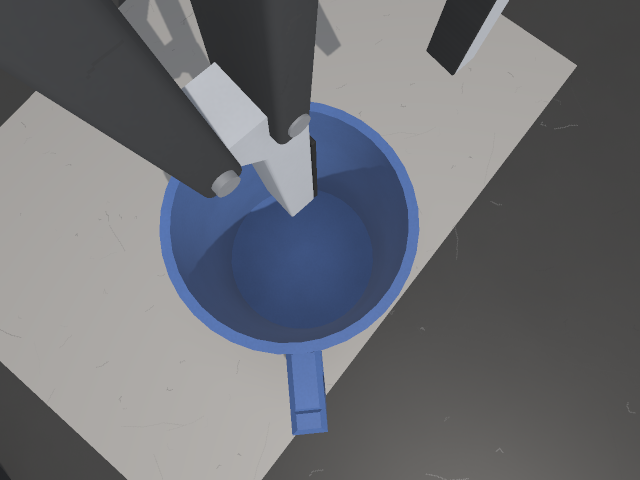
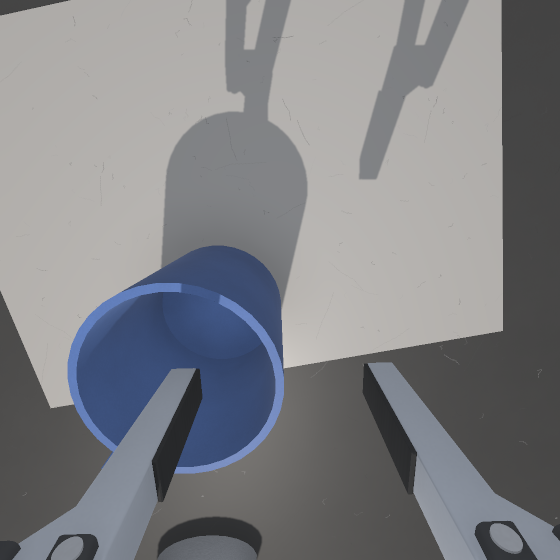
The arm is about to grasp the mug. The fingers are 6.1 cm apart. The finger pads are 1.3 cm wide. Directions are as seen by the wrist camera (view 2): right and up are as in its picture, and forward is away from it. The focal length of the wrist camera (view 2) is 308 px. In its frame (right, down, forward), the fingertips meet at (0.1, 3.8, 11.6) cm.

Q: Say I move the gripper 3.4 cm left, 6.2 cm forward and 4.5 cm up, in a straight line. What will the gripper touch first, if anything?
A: The mug
